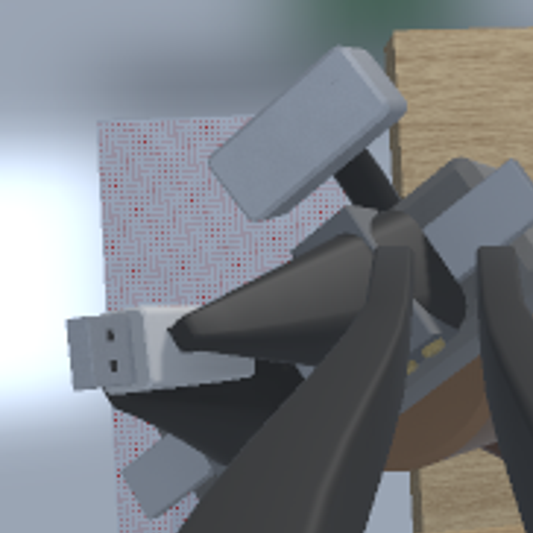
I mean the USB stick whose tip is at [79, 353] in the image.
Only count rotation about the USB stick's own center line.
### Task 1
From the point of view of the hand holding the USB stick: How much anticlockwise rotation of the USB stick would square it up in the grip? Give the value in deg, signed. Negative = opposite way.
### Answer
-28
